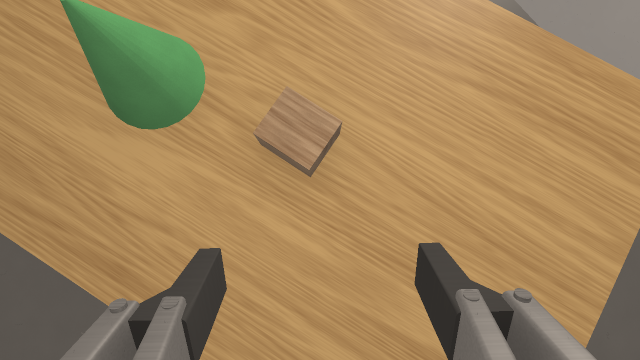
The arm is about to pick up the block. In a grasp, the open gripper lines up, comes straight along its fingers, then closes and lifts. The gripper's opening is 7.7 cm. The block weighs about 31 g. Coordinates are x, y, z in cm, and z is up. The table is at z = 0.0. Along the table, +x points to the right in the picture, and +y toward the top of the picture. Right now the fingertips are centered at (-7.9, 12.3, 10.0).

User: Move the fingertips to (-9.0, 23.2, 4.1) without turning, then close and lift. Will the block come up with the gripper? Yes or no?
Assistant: No

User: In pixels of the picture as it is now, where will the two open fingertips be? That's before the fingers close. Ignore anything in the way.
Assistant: (241, 79) and (363, 76)
